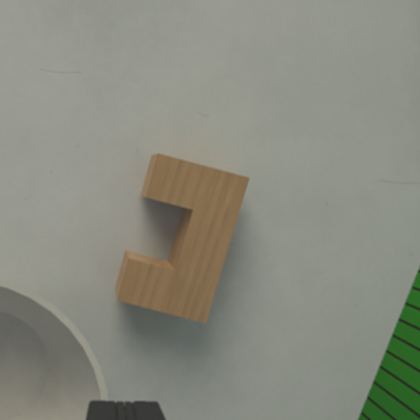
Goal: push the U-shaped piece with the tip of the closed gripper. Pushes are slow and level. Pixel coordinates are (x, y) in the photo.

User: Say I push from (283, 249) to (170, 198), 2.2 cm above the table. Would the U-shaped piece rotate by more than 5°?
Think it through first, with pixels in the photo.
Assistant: In the photo, it goes mostly left.
The center of mass is at (183, 238).
The push's line passes above the center of mass.
Pushing left, above the center of mass, turns it counterclockwise.
Answer: Yes
